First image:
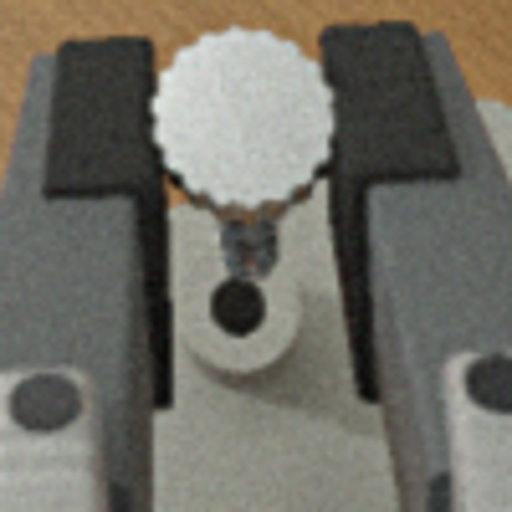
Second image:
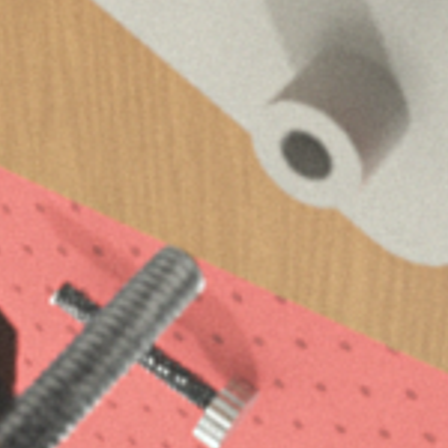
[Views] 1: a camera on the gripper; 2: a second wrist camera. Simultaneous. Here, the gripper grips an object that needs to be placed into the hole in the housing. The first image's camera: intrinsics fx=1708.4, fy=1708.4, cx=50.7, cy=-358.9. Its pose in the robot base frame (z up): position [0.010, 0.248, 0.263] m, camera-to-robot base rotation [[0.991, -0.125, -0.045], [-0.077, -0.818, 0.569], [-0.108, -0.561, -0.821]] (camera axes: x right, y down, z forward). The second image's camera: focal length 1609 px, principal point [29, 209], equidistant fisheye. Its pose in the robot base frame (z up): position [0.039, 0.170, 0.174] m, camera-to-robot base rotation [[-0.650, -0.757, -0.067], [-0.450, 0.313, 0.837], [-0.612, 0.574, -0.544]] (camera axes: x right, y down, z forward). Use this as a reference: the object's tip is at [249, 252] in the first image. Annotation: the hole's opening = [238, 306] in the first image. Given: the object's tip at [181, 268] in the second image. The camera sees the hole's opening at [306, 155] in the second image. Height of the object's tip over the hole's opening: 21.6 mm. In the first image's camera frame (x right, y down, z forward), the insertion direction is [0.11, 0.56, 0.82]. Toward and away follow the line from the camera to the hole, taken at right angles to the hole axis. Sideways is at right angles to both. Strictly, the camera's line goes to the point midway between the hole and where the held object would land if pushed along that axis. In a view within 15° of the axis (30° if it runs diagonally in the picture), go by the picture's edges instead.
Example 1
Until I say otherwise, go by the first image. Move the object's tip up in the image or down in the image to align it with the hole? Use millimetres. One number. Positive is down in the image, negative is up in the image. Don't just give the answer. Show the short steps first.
Tip at [249, 252], hole at [238, 306]
Gap along the axis ≈ 21.6 mm
Pushed straight in, it lands at [251, 304]
Its miss has a component of 1.3 px up in the image
Scale that way ≈ 9.43 px/mm
Offset = 1.3 / 9.43 = 0.1 mm
=> 0.1

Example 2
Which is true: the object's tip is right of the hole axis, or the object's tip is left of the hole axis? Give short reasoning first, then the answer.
Tip at [249, 252], hole at [238, 306]
Gap along the axis ≈ 21.6 mm
Pushed straight in, it lands at [251, 304]
Its miss has a component of 13.9 px right
Scale that way ≈ 9.05 px/mm
Offset = 13.9 / 9.05 = 1.5 mm
=> Right

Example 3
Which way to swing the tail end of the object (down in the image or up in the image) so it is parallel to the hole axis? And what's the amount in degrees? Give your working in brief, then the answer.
Tip at [249, 252]
30 mm back along its center line: [245, 166]
If it were straight, that would be at [245, 159]
The difference has a component of 6.2 px down in the image
At about 11.61 px/mm, that's 6.2 / 11.61 = 0.5 mm
Its tail end leans asin(0.5 / 30) = 1° that way, so its tip points up in the image
=> 1° up
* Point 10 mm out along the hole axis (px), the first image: [236, 283]
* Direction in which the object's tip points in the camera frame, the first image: [0.11, 0.55, 0.83]
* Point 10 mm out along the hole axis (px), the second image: [255, 210]
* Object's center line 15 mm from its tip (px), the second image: [90, 365]
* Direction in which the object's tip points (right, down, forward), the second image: [0.60, -0.57, 0.56]
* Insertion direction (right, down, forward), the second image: [0.61, -0.57, 0.54]
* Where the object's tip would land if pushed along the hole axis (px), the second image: [296, 144]

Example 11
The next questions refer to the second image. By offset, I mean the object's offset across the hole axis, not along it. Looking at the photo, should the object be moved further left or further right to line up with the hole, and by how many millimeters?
Further right, 1.5 mm

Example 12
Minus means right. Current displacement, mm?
1.5 mm
